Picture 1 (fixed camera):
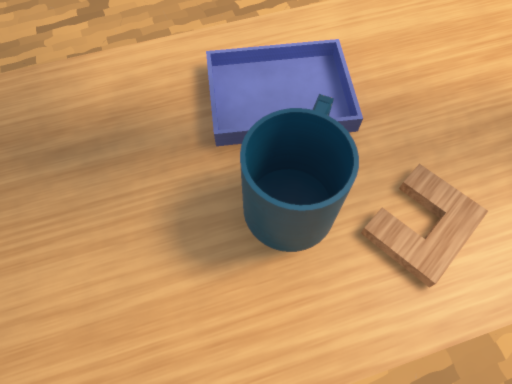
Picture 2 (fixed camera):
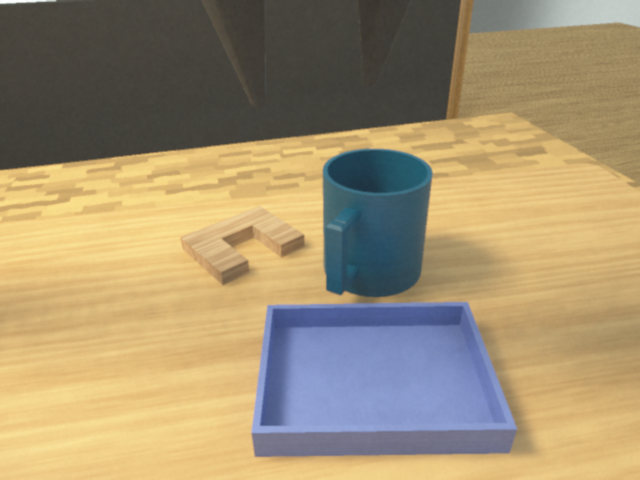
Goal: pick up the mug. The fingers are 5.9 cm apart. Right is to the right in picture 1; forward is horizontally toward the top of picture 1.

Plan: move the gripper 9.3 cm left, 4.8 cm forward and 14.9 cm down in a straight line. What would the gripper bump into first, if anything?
Nothing
